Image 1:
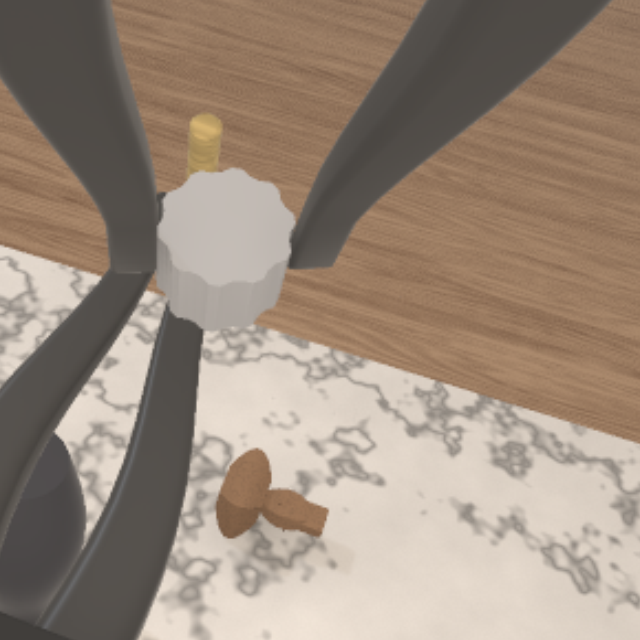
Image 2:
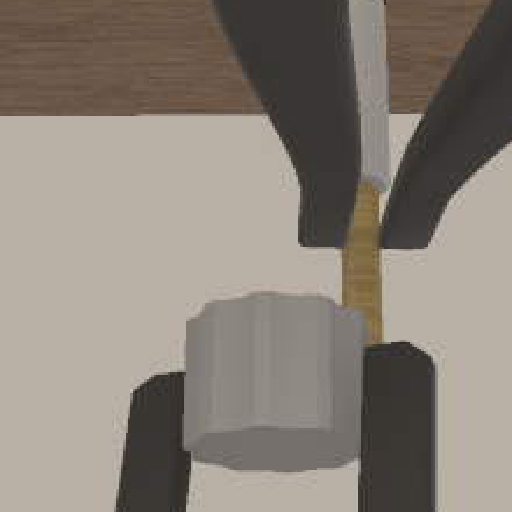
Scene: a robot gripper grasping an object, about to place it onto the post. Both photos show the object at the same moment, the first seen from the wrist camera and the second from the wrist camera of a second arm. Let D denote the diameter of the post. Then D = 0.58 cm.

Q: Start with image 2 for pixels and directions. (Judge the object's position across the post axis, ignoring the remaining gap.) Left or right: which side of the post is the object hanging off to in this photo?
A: left

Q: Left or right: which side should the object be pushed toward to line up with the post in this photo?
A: right

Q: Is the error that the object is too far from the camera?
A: No

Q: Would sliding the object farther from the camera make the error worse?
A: No
